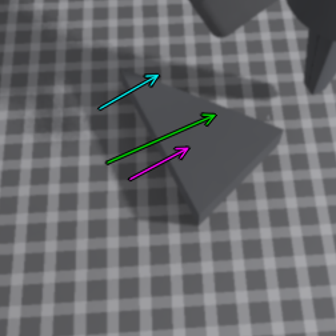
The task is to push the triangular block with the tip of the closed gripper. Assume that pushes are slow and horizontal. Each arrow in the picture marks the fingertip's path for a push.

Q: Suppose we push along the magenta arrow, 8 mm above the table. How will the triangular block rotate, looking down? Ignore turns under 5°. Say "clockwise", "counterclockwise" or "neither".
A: neither
